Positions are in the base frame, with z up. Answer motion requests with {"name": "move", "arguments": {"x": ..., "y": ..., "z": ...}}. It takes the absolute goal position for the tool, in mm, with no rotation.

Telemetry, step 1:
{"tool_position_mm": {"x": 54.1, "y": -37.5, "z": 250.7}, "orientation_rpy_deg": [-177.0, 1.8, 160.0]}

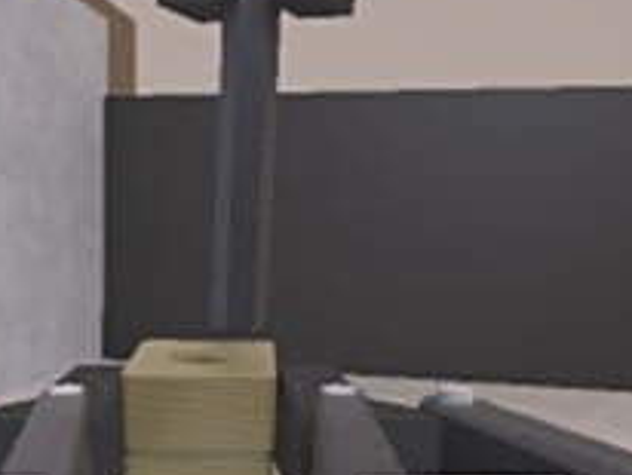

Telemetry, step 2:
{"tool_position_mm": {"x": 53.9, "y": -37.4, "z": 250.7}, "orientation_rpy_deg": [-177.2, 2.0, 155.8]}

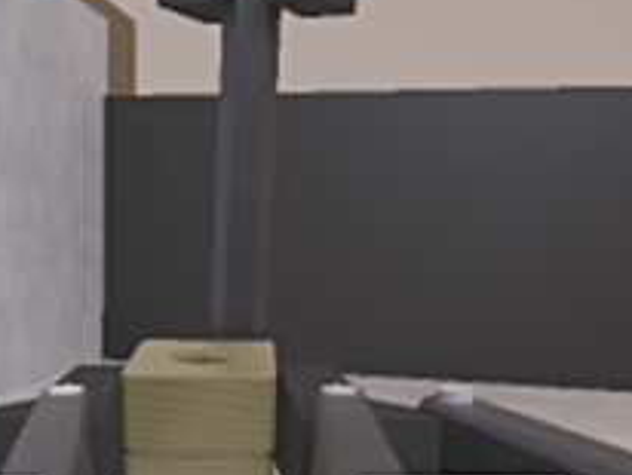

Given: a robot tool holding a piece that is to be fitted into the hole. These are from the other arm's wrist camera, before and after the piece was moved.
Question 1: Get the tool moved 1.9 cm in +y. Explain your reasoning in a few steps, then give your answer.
Now at {"x": 53.9, "y": -37.4, "z": 250.7}
Move by {"x": 0.0, "y": 19.0, "z": 0.0}
x: 53.9 + 0.0 = 53.9
y: -37.4 + 19.0 = -18.4
z: 250.7 + 0.0 = 250.7
Answer: {"name": "move", "arguments": {"x": 53.9, "y": -18.4, "z": 250.7}}
